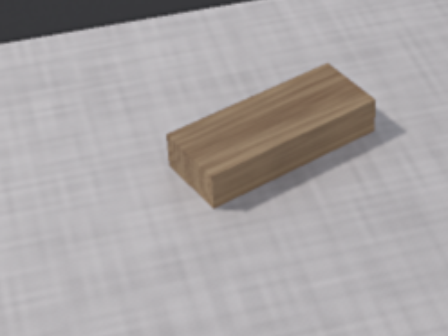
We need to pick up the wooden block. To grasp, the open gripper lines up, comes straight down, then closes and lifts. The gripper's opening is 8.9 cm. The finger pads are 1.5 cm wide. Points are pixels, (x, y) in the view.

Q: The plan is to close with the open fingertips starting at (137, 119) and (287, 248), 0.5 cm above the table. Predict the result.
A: It's held firmly, and lifts cleanly.
